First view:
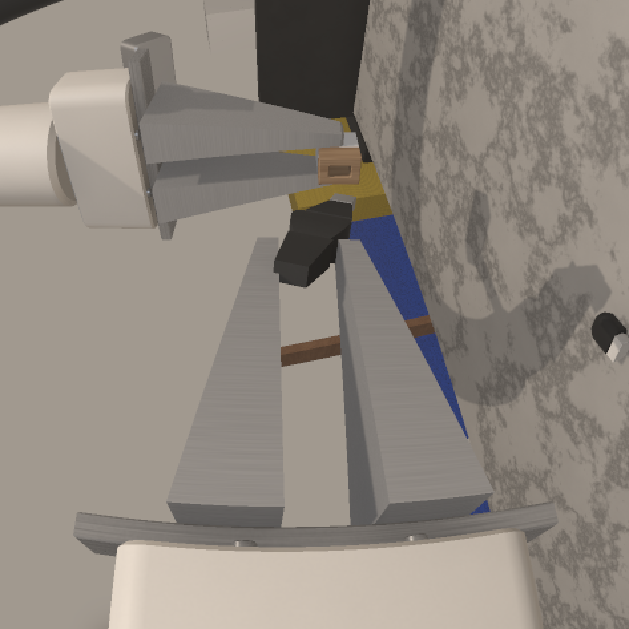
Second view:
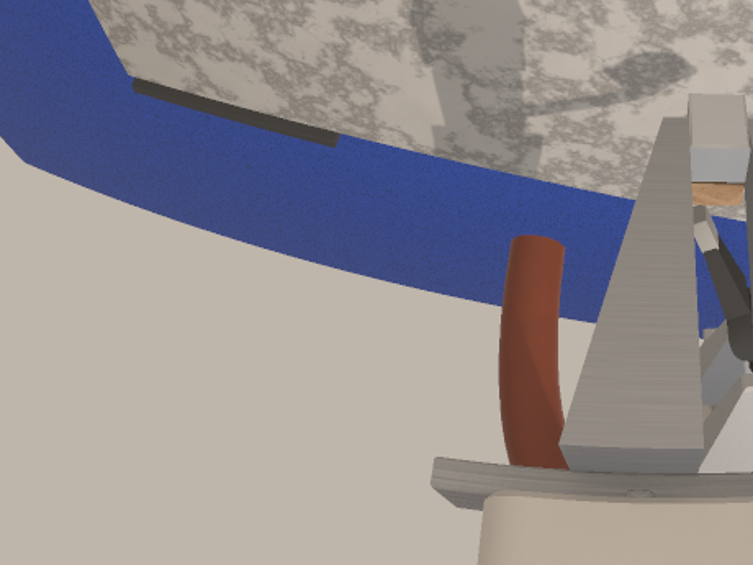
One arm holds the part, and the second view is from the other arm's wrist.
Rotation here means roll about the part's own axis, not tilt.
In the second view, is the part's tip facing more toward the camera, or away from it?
Toward
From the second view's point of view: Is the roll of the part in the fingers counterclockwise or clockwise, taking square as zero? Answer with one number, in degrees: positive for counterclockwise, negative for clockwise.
4
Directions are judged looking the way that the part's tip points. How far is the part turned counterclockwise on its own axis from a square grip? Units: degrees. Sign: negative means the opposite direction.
-4
